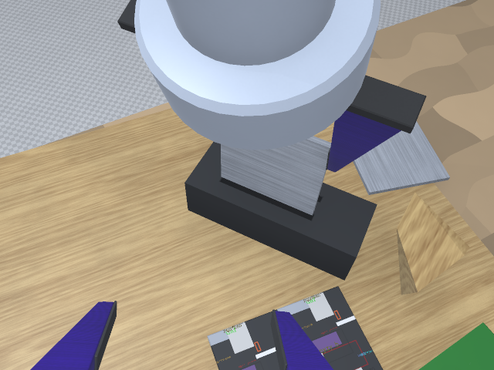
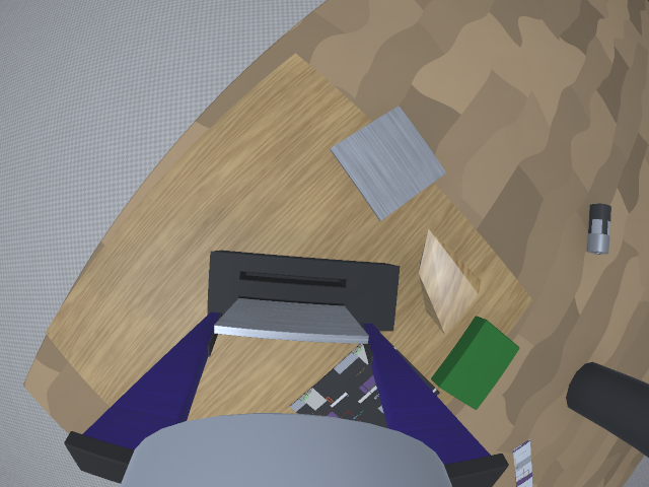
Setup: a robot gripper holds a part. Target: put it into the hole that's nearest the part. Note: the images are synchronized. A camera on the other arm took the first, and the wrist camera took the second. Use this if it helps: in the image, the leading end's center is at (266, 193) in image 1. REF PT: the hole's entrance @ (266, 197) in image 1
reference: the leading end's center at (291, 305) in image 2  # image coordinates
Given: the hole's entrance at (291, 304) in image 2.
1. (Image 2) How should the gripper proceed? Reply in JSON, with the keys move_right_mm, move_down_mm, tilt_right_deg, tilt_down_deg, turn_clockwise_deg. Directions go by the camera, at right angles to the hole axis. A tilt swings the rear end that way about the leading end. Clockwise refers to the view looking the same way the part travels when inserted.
{"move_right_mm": 0.0, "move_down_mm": 0.3, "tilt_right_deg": 0, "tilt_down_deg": 0, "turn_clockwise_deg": 0}
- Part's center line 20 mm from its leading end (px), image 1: (268, 176)
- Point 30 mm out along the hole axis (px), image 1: (269, 171)
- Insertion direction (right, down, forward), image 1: [-0.04, 0.57, 0.82]
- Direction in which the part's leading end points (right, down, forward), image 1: [-0.04, 0.57, 0.82]
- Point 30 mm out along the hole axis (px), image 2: (291, 314)
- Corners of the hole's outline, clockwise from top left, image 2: (239, 296), (344, 304), (343, 311), (238, 303)
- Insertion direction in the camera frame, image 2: [-0.10, 0.02, 0.99]
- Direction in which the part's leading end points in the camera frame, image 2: [-0.10, 0.02, 0.99]
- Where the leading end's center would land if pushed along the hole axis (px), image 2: (291, 304)
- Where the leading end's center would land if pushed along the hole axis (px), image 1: (266, 197)
